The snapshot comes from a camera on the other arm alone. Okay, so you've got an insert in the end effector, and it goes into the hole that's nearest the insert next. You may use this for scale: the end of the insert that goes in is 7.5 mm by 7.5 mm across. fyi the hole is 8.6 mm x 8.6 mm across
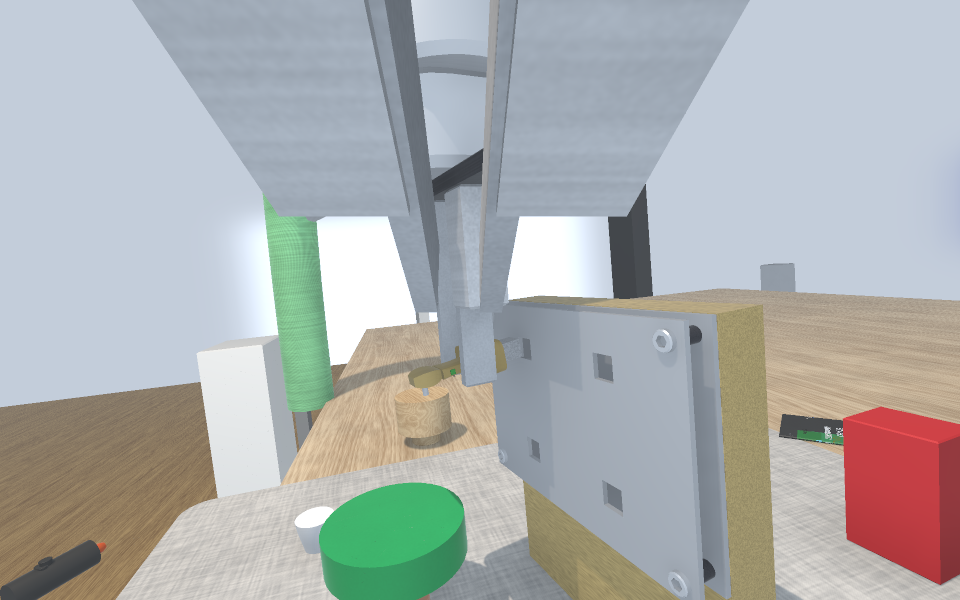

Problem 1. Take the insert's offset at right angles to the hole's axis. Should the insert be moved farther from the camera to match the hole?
No
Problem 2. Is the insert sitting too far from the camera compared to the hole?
Yes
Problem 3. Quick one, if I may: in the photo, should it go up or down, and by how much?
Down, 1.6 mm
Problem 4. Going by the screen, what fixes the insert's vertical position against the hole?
Bring it lower
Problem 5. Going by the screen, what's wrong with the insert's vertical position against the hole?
It's high
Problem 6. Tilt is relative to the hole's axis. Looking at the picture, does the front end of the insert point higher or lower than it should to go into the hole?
higher
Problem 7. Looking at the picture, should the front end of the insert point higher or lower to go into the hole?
lower
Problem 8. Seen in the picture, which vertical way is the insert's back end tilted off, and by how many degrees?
Down, 6.7°
